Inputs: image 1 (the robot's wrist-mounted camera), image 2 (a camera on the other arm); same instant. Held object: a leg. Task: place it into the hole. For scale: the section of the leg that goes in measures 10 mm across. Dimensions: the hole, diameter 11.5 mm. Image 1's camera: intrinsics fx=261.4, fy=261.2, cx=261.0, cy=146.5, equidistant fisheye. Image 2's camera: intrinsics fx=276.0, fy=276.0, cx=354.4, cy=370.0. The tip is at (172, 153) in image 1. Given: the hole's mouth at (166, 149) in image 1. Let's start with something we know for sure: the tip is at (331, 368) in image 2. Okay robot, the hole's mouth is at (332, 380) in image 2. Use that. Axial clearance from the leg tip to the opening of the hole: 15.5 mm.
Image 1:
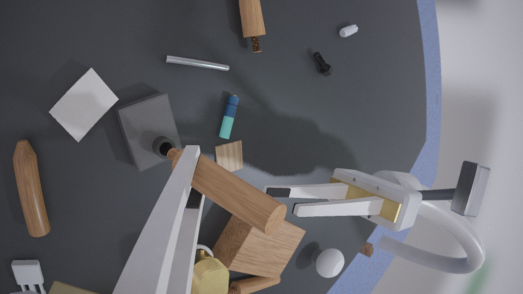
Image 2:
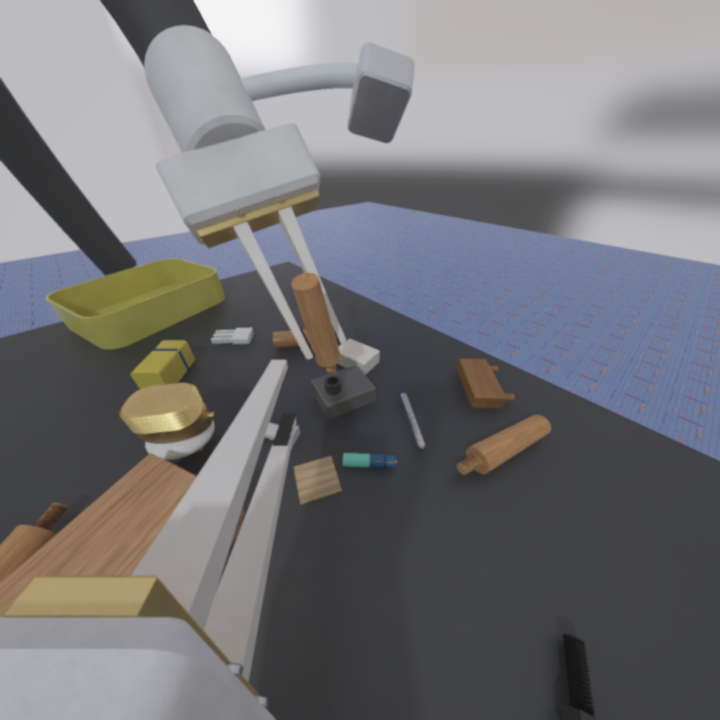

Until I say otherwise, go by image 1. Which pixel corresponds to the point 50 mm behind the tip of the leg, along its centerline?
(215, 182)

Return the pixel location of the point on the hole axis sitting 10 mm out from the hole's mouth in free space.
(170, 151)

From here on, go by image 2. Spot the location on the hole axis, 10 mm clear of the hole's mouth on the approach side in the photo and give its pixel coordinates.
(332, 373)

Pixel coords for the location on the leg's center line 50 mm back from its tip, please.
(320, 331)

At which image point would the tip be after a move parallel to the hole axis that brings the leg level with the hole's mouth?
(332, 380)

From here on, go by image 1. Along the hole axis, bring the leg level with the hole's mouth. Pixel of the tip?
(165, 149)

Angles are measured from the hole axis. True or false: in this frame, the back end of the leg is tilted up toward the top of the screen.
False

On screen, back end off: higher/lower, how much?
Lower, 10°

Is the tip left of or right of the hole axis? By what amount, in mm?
left, 0.4 mm
